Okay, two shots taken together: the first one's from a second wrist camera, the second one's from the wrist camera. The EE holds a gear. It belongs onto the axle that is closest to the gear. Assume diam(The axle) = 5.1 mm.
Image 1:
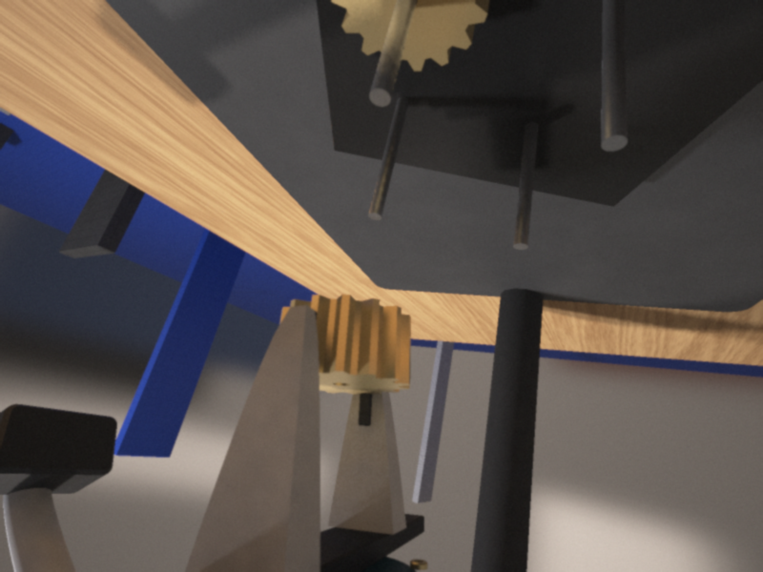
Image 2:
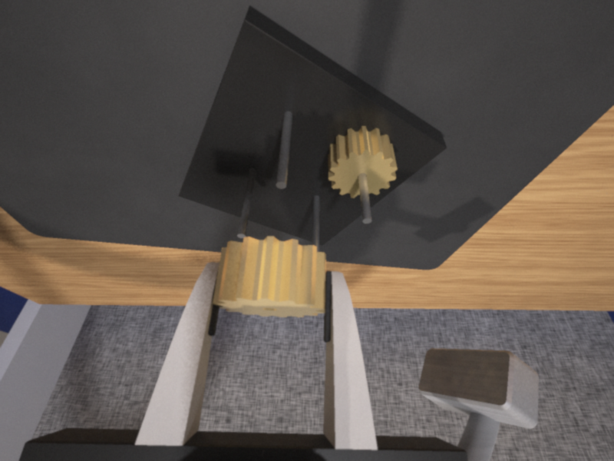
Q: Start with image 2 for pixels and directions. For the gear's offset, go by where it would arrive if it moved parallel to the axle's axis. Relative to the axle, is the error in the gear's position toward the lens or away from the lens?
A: Toward the lens

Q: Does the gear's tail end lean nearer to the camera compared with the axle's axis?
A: No

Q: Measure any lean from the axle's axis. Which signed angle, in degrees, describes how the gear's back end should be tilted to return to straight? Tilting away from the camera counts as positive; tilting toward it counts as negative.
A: -10°
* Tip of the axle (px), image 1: [374, 216]
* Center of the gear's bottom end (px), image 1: [347, 318]
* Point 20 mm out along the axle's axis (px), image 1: [362, 264]
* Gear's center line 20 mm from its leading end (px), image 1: [342, 378]
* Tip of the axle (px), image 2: [281, 185]
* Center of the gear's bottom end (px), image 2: [274, 256]
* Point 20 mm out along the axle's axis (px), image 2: [277, 217]
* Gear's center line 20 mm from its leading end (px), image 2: [270, 304]
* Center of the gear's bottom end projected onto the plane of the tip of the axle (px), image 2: [281, 184]
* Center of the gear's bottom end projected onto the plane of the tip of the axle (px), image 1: [372, 216]

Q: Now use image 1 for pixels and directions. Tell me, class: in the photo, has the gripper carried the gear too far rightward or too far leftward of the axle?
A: It has carried it too far leftward.

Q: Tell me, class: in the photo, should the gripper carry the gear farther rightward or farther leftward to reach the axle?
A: It should carry it farther rightward.
